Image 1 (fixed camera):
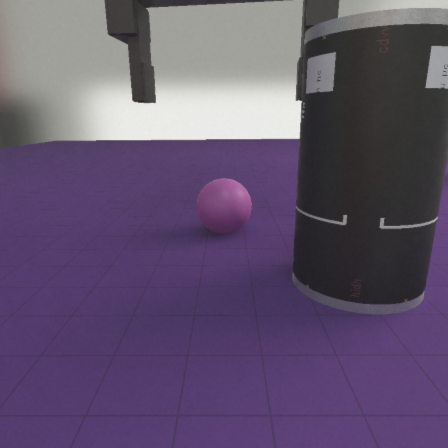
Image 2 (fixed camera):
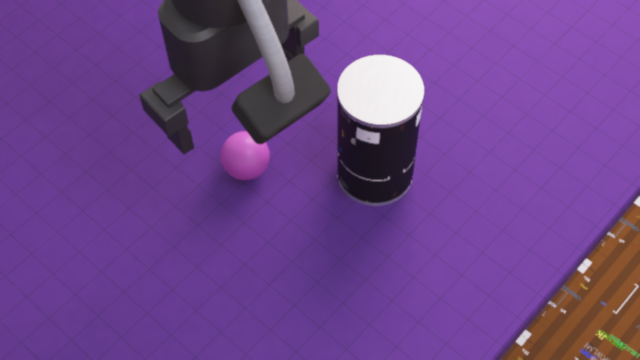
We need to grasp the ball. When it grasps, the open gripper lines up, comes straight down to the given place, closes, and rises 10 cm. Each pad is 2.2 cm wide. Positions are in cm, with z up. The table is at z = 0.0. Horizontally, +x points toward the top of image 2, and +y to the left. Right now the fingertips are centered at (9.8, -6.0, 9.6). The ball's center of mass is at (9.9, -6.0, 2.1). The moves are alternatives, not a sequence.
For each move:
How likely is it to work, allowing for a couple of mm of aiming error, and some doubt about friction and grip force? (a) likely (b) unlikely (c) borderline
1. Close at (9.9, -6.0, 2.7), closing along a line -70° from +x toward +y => c
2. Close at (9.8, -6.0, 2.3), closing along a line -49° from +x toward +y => a
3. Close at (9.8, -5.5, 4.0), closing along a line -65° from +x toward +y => b
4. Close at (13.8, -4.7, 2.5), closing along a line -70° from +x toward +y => b
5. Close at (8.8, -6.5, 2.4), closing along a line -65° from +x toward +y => a
